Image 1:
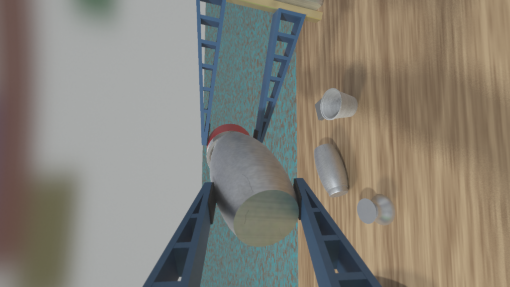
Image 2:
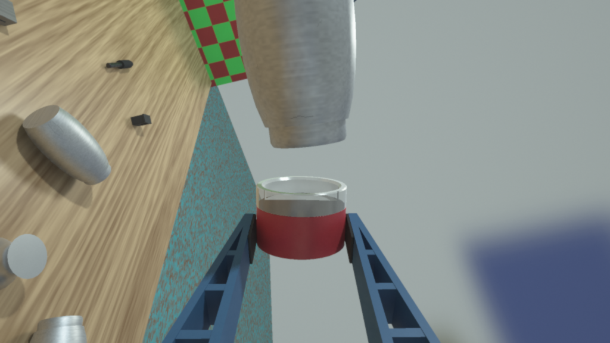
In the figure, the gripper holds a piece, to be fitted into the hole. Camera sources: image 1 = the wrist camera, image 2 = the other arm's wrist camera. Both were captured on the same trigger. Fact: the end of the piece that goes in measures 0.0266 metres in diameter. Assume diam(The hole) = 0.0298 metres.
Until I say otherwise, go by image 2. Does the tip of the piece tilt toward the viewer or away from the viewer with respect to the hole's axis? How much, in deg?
away, 2 degrees

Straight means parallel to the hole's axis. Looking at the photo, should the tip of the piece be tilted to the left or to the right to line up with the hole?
To the left.

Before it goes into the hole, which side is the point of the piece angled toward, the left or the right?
It's angled toward the right.

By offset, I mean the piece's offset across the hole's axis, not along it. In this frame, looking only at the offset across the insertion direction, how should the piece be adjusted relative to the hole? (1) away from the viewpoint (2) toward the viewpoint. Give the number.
1

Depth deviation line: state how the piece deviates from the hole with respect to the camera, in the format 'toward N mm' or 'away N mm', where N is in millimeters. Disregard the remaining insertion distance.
toward 13.8 mm
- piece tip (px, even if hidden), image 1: (233, 150)
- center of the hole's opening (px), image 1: (231, 157)
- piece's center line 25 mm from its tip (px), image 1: (241, 167)
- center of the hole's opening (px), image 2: (301, 184)
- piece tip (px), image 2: (308, 142)
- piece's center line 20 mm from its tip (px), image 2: (302, 83)
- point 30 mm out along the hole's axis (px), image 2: (302, 107)
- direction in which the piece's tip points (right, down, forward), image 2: [0.11, 0.97, 0.20]
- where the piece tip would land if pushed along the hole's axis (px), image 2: (308, 192)
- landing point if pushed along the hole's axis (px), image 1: (231, 139)
